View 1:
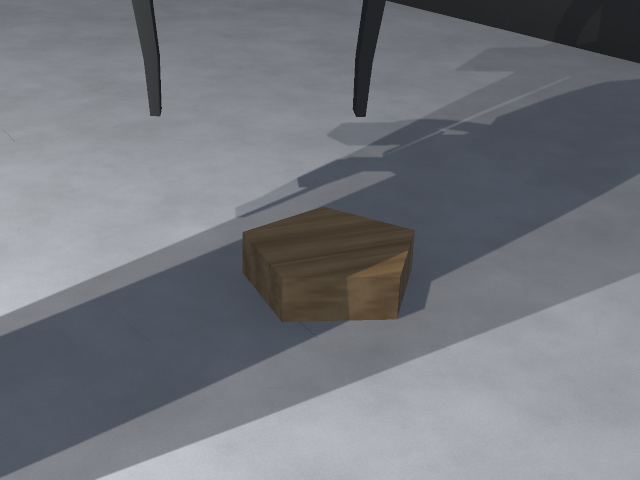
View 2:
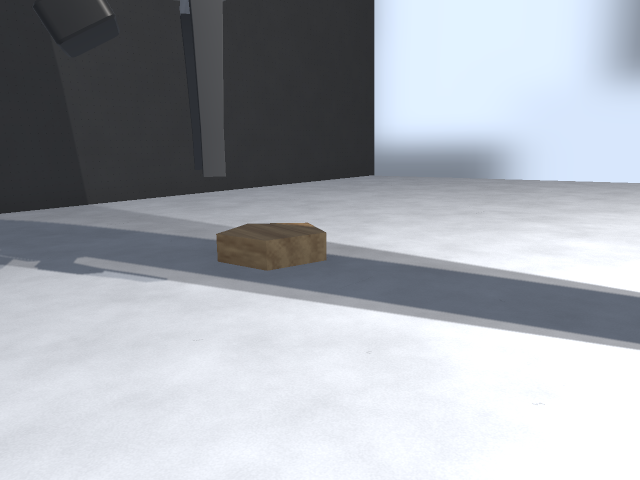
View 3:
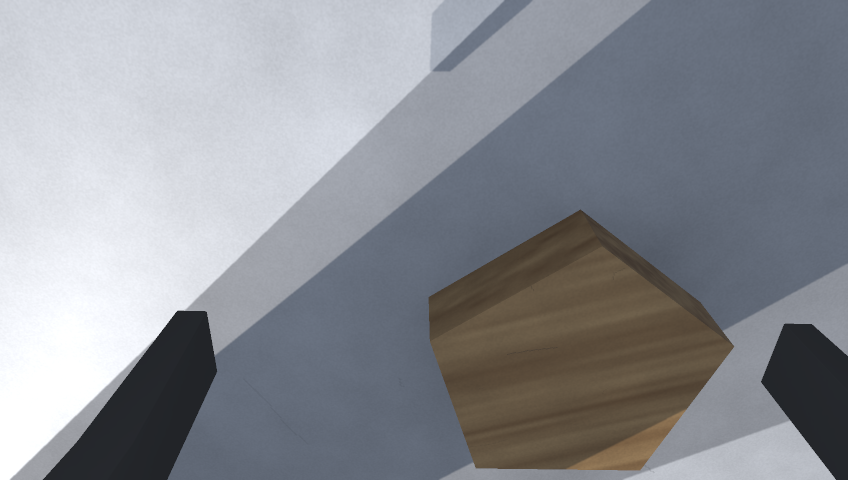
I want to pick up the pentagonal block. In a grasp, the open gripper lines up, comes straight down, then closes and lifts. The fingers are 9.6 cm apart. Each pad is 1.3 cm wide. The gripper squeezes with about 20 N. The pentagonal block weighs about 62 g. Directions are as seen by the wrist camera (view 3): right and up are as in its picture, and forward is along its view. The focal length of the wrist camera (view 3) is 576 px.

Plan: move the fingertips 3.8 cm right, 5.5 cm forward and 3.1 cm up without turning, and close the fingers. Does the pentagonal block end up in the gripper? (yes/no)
no

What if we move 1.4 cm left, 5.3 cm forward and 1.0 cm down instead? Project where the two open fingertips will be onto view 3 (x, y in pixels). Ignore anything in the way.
(232, 343) and (597, 351)

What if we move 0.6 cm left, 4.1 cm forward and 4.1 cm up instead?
(249, 141) and (645, 152)
